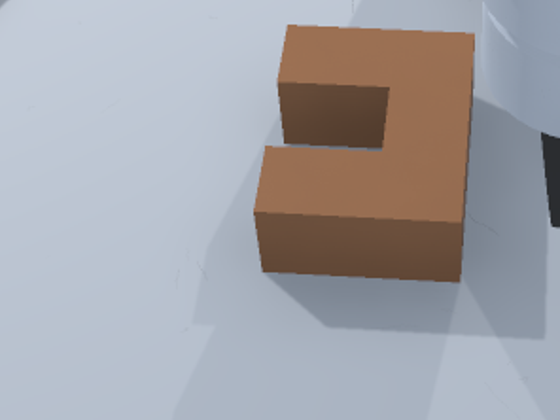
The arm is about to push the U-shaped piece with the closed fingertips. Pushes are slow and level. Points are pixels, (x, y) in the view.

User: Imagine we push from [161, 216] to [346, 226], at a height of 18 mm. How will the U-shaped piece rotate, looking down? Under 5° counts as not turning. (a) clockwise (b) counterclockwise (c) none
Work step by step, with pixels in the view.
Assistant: In the view, it goes mostly right.
The center of mass is at [381, 150].
The push's line passes below the center of mass.
Pushing right, below the center of mass, turns it counterclockwise.
Answer: b
